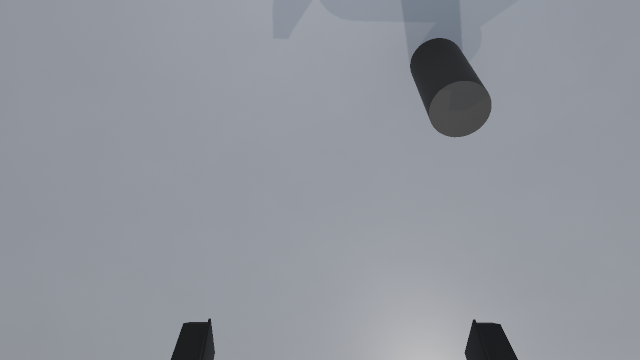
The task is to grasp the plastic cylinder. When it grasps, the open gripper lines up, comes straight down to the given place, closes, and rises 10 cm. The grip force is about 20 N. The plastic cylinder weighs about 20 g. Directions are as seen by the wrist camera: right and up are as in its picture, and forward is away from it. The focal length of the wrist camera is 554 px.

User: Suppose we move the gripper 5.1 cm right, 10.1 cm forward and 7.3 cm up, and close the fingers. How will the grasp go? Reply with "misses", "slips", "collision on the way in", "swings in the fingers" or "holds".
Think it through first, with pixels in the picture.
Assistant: Open fingertips: [373, 105] and [522, 107]
Their height above the table: 2.4 cm
Way in: clear.
The fingers overlap it by 2.4 cm from their tips.
Width at the pads: 2.2 cm
Once gripped, the pads press on it about 15° from head-on.
Weight: about 20 g
Center of mass: [447, 84], 0.9 cm horizontally from the middle of where it's gripped
The pads can hold that.
Answer: holds
